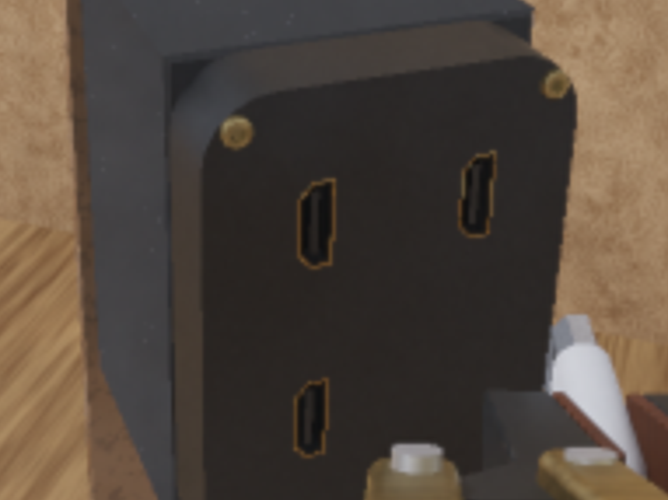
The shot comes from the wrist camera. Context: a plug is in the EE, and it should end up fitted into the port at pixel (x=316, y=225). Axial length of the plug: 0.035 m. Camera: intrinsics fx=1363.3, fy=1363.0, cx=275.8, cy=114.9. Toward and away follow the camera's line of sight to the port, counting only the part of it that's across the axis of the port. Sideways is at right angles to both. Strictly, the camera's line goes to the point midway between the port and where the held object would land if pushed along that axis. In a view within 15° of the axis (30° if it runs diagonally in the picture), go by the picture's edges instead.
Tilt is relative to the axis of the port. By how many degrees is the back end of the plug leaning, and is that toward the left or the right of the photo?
17.7°, toward the left.
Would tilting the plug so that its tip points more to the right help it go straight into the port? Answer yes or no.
no
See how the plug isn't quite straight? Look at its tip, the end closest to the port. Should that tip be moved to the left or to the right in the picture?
Left
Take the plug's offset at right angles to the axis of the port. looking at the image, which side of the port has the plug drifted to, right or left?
right
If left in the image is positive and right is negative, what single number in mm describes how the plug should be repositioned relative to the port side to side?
+14 mm
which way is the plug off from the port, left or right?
right
